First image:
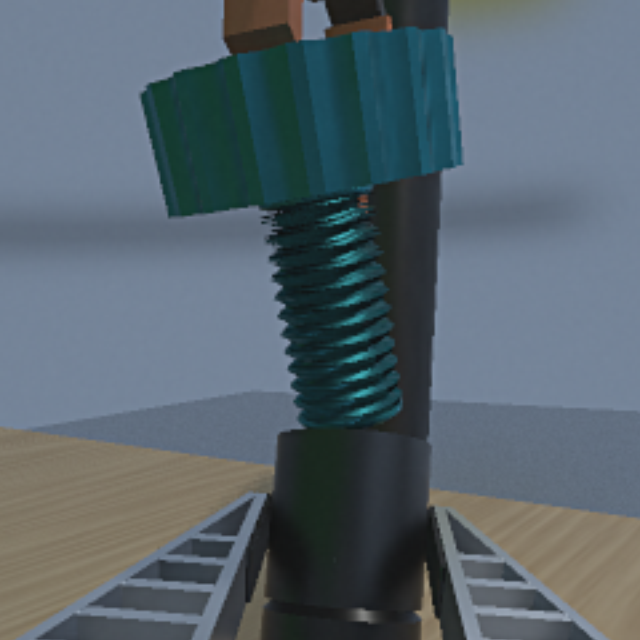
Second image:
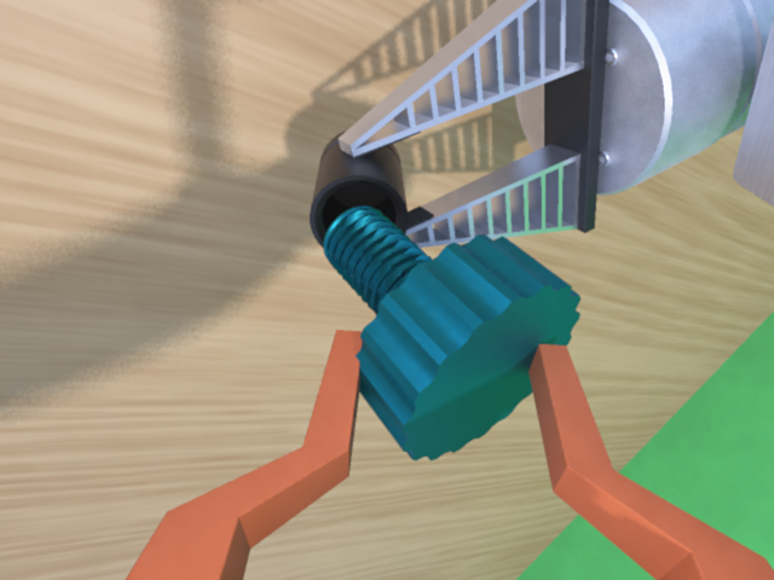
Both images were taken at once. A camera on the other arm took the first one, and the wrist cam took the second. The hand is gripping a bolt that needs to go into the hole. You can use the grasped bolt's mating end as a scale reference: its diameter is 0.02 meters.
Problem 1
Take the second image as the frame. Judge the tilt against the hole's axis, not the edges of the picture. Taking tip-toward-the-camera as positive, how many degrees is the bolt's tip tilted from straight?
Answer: 5 degrees
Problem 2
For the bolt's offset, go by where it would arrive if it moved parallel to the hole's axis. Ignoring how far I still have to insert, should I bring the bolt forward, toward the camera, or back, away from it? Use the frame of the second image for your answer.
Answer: I should bring it forward.
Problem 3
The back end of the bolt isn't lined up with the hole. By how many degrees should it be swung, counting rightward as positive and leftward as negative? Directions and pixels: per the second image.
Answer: -33°
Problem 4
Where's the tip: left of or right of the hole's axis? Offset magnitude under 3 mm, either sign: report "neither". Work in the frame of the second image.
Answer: neither
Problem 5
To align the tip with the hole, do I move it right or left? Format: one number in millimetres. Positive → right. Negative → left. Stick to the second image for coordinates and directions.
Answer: +2
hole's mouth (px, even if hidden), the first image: [354, 442]
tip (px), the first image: [350, 413]
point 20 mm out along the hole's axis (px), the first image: [361, 335]
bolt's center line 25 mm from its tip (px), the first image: [328, 277]
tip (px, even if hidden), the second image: [353, 235]
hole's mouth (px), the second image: [359, 221]
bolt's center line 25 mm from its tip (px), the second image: [406, 288]
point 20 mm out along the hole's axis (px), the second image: [358, 260]
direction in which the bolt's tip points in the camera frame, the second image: [-0.56, -0.58, 0.59]
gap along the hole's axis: 6 mm
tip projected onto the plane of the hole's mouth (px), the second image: [353, 225]
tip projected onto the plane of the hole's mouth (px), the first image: [348, 443]
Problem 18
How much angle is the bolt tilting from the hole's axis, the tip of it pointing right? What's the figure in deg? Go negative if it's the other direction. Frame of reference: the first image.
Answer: +12
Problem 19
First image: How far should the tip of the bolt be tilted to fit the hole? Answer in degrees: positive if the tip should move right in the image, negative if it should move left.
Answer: -12°
